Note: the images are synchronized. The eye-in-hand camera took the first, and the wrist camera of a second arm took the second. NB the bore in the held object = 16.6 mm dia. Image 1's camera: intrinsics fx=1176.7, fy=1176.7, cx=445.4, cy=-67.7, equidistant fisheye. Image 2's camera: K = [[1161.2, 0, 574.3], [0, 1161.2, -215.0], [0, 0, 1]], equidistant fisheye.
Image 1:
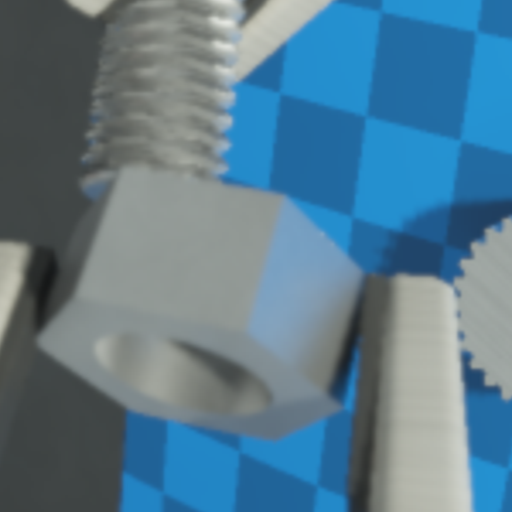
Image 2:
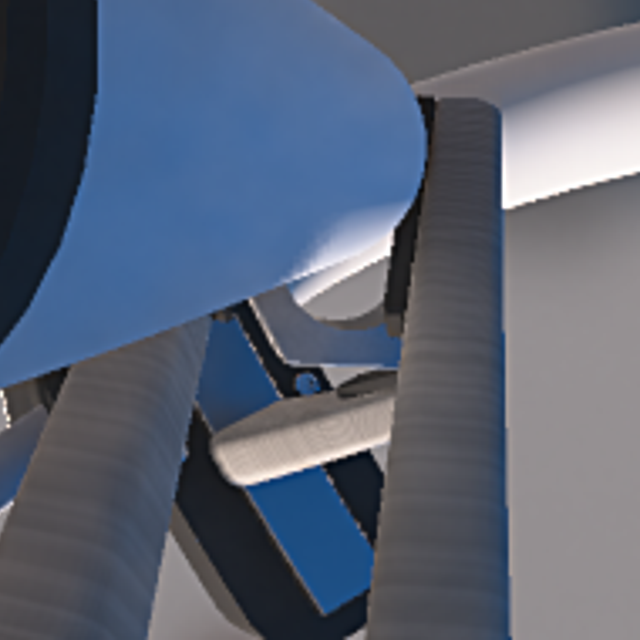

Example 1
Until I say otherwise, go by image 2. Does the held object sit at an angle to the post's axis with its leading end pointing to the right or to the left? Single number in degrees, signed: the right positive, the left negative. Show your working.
Leading end at [352, 262]
10 mm back along its center line: [340, 258]
If it were straight, that would be at [366, 256]
The difference has a component of 25.1 px to the left
At about 7.84 px/mm, that's 25.1 / 7.84 = 3.2 mm
Its rear end leans asin(3.2 / 10) = 19° that way, so its leading end points to the right
Answer: 19
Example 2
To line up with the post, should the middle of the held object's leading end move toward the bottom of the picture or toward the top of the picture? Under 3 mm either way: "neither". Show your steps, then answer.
Leading end at [352, 262], post at [375, 152]
Gap along the axis ≈ 6.7 mm
Pushed straight on, it lands at [342, 266]
Its miss has a component of 115.4 px toward the bottom of the picture
Scale that way ≈ 8.75 px/mm
Offset = 115.4 / 8.75 = 13.2 mm
Answer: up
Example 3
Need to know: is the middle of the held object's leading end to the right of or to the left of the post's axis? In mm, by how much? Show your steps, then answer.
Leading end at [352, 262], post at [375, 152]
Gap along the axis ≈ 6.7 mm
Pushed straight on, it lands at [342, 266]
Its miss has a component of 30.8 px to the left
Scale that way ≈ 8.8 px/mm
Offset = 30.8 / 8.8 = 3.5 mm
Answer: 3.5 mm left
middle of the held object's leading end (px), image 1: [220, 250]
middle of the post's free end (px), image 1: [150, 200]
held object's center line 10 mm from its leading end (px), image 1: [193, 342]
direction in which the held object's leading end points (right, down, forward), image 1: [0.15, -0.70, 0.70]
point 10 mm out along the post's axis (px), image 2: [387, 153]
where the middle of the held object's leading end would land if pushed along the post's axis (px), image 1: [227, 183]
